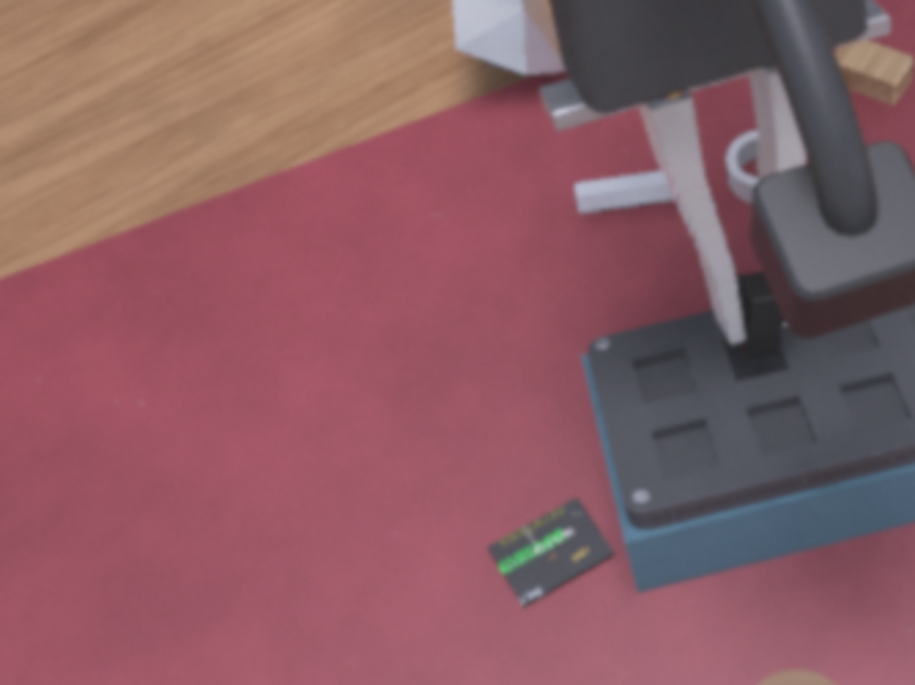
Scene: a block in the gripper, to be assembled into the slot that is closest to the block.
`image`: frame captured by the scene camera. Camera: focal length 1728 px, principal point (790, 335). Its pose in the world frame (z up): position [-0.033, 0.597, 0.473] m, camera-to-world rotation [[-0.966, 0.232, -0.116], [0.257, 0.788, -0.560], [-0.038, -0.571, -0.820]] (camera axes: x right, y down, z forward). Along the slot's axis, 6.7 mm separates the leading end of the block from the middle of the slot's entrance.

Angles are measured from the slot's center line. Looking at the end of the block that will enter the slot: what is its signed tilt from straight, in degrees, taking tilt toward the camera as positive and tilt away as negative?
5.3°

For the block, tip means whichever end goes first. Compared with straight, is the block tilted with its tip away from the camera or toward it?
It's tilted with its tip toward the camera.

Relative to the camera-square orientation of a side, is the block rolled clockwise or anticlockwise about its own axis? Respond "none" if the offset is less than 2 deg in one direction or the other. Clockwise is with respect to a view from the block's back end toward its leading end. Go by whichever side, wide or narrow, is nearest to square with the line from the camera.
anticlockwise

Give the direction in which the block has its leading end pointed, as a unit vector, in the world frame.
[0.20, 0.32, -0.93]

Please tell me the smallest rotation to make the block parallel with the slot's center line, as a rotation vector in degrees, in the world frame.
[-4, 11, 3]

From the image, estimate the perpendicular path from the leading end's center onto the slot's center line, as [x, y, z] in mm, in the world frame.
[-0.1, -3.3, -0.9]

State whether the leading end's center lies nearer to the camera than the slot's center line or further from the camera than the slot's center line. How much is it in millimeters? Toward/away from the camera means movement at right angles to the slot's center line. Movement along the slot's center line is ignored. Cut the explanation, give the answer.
3 mm nearer

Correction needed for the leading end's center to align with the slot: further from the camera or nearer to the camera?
further

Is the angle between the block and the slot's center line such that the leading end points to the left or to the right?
left
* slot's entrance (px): (755, 353)
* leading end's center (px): (754, 344)
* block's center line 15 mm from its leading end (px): (757, 305)
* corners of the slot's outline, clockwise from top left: (721, 338), (773, 326), (789, 369), (736, 382)
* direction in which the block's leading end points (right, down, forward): [-0.07, 0.82, 0.56]
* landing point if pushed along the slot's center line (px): (757, 360)
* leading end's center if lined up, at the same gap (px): (752, 338)
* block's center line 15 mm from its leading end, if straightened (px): (749, 308)
